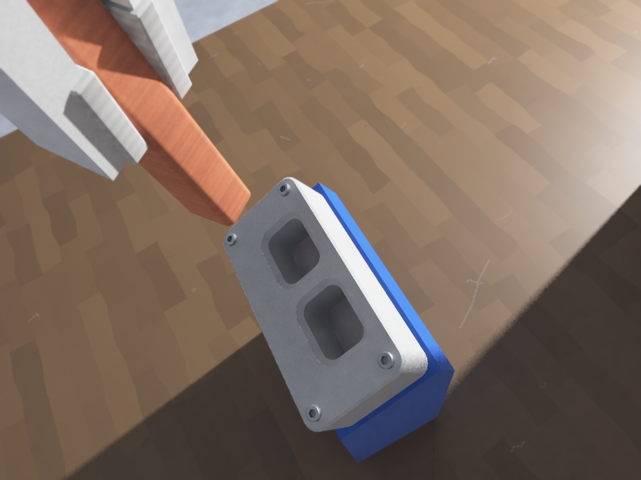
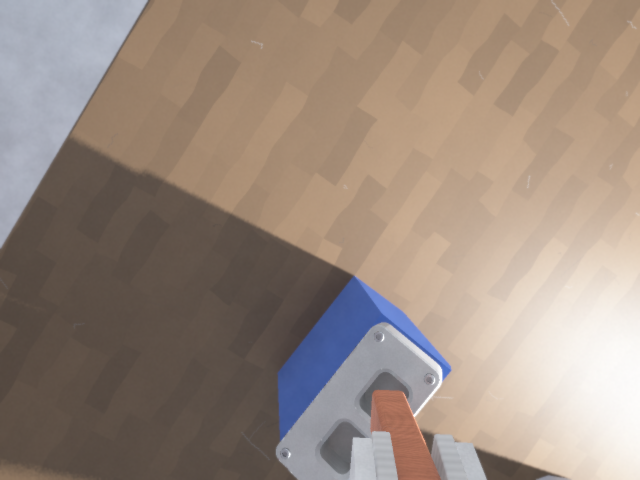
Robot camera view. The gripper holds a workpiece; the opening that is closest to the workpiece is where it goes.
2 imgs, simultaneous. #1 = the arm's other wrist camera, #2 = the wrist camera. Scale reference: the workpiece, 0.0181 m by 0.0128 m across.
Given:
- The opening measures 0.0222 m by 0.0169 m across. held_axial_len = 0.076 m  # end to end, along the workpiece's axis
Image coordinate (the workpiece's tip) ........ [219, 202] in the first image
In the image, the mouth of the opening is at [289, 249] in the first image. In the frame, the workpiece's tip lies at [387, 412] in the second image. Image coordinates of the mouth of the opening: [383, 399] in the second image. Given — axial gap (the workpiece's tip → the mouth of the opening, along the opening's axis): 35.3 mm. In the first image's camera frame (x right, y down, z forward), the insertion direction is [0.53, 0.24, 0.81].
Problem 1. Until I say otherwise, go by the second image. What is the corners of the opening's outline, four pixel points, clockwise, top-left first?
[383, 368], [412, 393], [382, 430], [355, 404]
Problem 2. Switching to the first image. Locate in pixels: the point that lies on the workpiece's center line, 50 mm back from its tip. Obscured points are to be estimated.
[111, 83]
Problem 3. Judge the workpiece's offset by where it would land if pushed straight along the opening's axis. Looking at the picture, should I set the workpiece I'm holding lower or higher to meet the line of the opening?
lower
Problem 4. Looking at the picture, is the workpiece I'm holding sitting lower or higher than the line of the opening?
higher
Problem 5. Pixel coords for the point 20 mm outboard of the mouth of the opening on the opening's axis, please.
[253, 235]
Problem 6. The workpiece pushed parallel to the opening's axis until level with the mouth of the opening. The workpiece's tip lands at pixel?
[288, 232]
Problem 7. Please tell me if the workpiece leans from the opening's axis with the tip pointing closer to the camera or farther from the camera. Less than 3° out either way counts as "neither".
farther
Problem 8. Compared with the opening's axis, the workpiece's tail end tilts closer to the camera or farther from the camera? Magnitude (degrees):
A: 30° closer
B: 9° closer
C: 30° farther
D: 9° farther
B
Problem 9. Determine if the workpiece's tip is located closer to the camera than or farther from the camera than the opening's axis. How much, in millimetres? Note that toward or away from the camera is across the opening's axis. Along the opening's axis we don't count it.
farther, 3.9 mm
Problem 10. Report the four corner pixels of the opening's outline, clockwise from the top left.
[261, 241], [293, 212], [320, 258], [285, 288]
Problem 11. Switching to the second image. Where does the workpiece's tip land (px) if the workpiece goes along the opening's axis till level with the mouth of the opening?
[396, 393]
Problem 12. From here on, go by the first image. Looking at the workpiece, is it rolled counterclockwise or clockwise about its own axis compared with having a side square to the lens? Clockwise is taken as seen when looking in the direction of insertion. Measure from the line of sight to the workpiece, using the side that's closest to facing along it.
counterclockwise
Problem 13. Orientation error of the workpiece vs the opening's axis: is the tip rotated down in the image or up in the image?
down
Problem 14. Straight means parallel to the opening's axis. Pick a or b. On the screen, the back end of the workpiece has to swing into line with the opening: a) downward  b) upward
a
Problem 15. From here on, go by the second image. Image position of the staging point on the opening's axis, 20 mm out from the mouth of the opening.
[377, 409]
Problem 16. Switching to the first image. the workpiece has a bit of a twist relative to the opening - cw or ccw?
ccw
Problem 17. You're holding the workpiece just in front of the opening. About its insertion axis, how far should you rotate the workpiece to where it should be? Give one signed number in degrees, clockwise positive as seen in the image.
+35°
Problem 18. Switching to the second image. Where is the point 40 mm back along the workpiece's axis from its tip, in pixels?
[405, 471]
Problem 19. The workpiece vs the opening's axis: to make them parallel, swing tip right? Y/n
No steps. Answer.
yes
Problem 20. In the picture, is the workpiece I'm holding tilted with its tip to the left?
Yes
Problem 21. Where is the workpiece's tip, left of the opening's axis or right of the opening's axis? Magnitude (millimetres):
right, 6.1 mm
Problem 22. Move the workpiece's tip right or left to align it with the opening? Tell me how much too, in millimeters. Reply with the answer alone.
left, 6.1 mm
